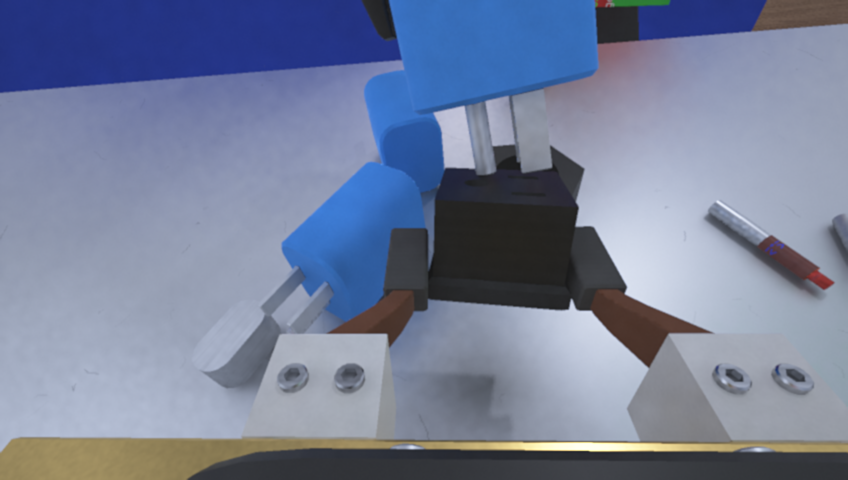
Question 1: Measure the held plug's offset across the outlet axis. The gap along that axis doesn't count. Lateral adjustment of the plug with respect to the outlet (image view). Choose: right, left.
Left
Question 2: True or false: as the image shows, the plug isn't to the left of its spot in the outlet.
True
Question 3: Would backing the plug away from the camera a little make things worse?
Yes
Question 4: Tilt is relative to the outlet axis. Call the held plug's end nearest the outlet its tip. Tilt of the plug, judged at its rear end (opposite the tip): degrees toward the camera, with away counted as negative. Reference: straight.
-2.2°
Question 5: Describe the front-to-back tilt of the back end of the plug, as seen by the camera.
Leaning away from the camera
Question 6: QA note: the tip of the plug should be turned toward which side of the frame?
Left
